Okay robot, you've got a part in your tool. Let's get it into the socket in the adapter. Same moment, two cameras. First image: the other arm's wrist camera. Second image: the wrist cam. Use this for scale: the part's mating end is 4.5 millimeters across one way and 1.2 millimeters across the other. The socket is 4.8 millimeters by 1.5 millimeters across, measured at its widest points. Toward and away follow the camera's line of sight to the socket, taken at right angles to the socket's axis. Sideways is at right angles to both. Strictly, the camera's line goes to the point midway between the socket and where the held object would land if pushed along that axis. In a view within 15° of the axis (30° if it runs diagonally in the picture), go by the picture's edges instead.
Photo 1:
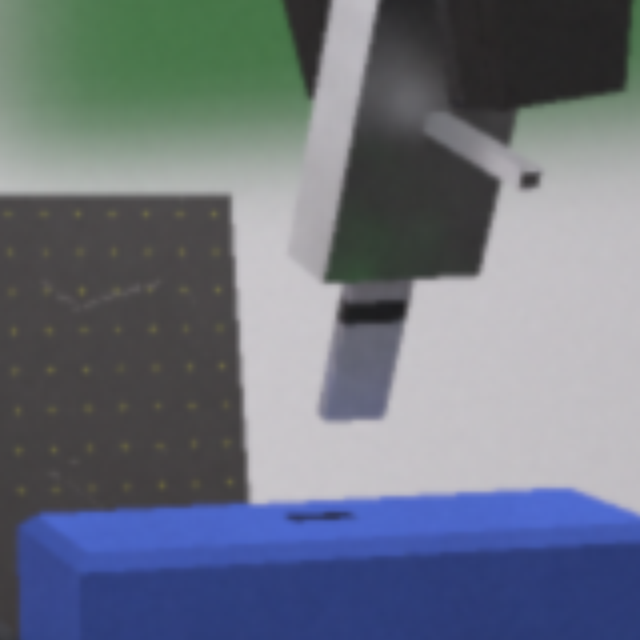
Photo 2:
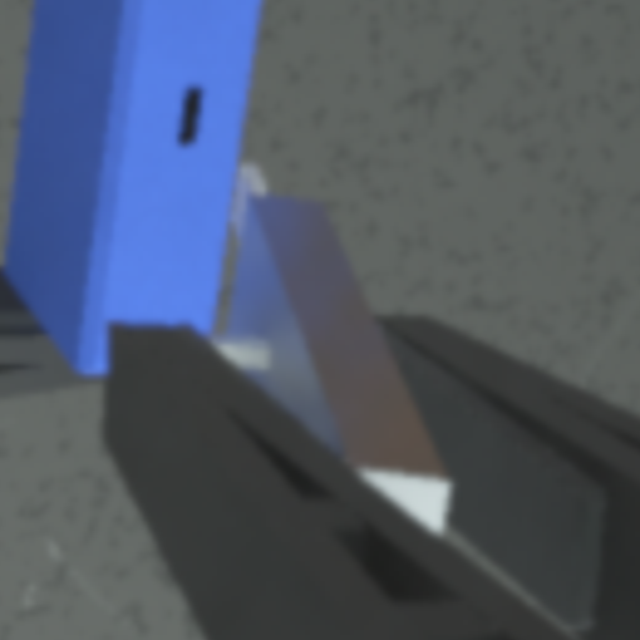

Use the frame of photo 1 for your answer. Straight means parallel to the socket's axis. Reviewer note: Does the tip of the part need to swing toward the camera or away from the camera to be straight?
The tip needs to swing 16.1° toward the camera.
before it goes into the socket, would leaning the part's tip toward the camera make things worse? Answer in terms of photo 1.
no
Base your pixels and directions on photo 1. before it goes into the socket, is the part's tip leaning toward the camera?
no
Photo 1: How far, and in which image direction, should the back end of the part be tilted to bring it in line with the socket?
8.7° to the left
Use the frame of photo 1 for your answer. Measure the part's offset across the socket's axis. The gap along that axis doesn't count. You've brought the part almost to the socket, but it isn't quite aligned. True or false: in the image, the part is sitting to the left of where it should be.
False
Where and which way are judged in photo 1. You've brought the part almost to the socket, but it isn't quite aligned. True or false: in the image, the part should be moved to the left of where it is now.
True
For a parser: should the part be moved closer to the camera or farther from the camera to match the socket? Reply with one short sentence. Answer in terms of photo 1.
It should be moved closer to the camera.
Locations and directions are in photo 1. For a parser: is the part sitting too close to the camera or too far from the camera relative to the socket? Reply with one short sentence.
It is too far from the camera.
